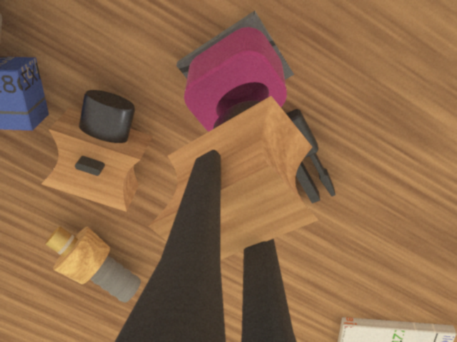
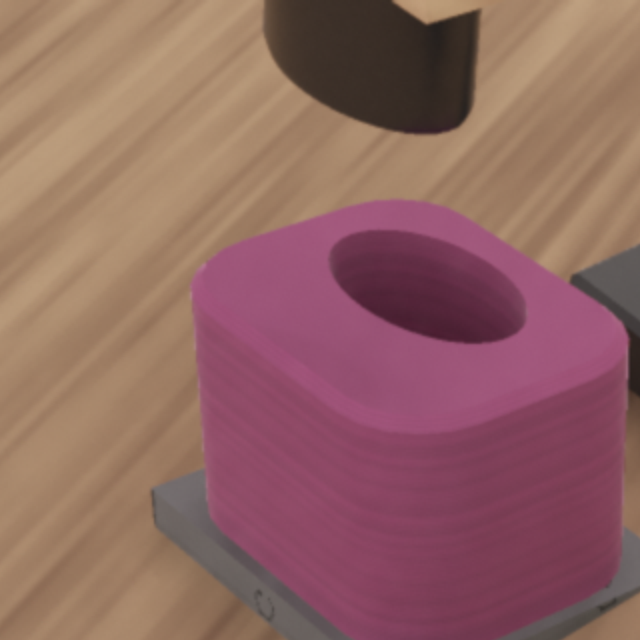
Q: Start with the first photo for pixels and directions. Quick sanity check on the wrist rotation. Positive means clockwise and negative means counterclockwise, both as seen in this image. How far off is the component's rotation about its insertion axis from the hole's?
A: -3°

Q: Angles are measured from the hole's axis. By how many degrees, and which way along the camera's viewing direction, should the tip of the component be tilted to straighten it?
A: 4° away from the camera

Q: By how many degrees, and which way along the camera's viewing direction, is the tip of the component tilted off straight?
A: 4° toward the camera

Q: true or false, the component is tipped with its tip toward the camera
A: true

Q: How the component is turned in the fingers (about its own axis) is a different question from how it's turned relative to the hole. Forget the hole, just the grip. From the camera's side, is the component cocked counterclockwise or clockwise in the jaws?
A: counterclockwise

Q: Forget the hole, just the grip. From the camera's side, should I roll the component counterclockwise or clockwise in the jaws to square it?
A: clockwise

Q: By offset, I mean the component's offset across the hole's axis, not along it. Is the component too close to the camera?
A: Yes.

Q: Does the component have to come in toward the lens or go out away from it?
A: out

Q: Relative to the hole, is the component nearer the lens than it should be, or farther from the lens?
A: Nearer

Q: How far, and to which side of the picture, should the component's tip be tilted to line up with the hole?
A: 4° to the left
